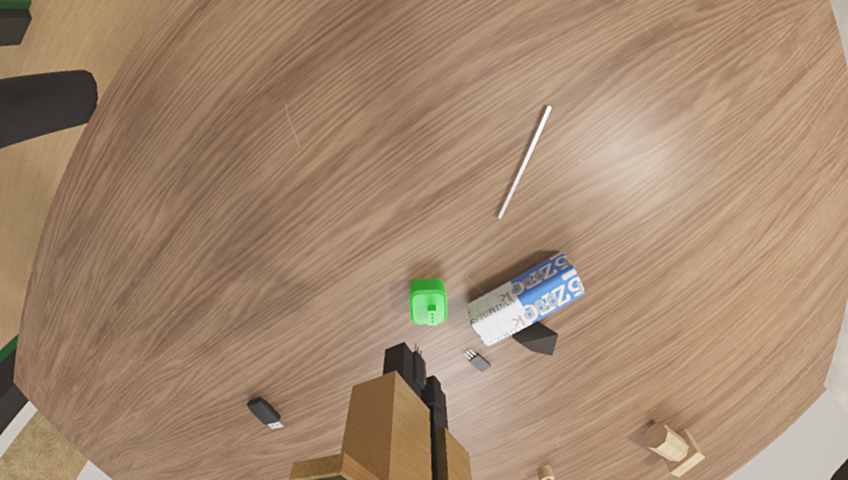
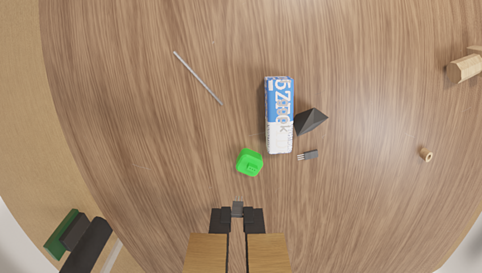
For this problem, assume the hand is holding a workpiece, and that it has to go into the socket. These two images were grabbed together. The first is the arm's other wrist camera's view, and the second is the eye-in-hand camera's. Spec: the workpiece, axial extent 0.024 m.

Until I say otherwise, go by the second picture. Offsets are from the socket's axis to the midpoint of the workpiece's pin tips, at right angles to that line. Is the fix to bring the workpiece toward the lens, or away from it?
Toward the lens, 2.0 mm.
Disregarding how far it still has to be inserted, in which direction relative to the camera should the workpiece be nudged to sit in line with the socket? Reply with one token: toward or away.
toward
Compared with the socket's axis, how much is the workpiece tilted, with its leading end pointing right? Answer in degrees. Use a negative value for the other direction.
2
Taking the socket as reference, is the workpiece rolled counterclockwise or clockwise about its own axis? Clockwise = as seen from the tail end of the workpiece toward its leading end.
counterclockwise
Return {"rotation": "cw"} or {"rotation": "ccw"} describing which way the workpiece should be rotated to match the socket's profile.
{"rotation": "cw"}
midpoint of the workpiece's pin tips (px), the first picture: [418, 347]
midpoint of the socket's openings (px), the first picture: [432, 318]
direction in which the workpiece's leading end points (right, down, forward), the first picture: [0.00, -0.35, 0.94]
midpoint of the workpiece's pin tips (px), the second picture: [238, 196]
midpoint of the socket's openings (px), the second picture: [252, 169]
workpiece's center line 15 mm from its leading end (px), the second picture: [237, 208]
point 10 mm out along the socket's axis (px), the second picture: [252, 175]
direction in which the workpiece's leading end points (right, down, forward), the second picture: [0.07, -0.38, 0.92]
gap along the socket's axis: 38.4 mm
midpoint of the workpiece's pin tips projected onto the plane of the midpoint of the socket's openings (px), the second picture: [239, 171]
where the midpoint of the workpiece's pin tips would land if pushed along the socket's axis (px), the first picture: [418, 304]
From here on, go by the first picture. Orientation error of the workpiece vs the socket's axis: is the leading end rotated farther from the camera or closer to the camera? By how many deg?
Unclear from this view: somewhere between 24 deg closer and 15 deg farther. A closer look or another angle would help.
